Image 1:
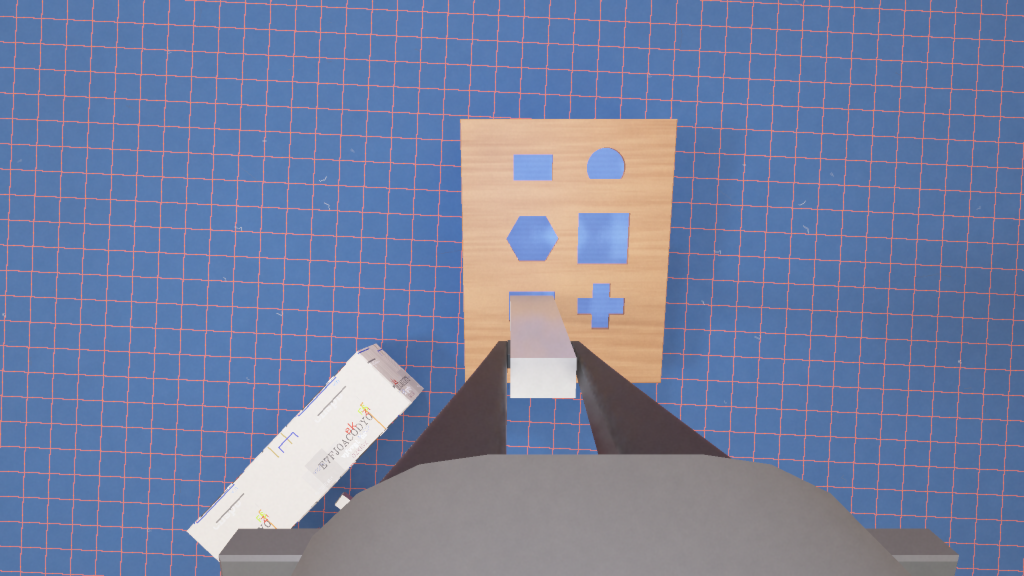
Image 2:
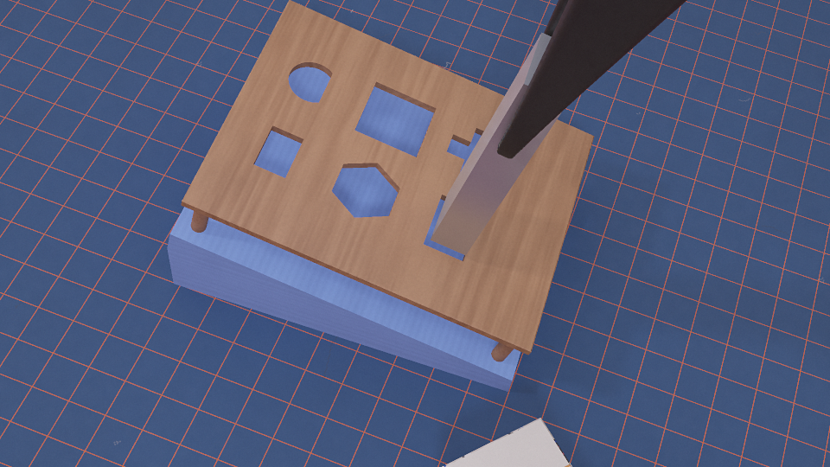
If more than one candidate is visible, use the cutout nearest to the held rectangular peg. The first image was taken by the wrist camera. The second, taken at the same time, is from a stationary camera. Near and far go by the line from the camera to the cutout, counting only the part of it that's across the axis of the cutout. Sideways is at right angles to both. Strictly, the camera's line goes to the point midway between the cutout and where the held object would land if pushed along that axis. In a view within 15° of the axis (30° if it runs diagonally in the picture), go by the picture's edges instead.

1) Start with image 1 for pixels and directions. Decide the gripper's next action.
It's lined up and straight, so push it straight in.
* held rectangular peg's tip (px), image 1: (531, 309)
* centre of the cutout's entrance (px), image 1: (531, 306)
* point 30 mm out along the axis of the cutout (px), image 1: (535, 324)
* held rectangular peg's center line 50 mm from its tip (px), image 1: (537, 343)
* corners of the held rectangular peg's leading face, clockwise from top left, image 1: (510, 295), (553, 295), (552, 322), (510, 322)
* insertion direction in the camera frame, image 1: [0.00, -0.21, 0.98]
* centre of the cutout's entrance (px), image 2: (452, 227)
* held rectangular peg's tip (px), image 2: (456, 224)
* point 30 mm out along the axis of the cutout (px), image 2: (482, 179)
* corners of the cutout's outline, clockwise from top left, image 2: (442, 194), (480, 211), (463, 261), (423, 244)
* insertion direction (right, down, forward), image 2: [-0.27, 0.47, 0.84]
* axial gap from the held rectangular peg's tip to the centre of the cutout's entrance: 2.9 mm
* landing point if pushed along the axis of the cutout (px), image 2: (453, 228)
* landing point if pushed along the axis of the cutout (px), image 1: (531, 307)
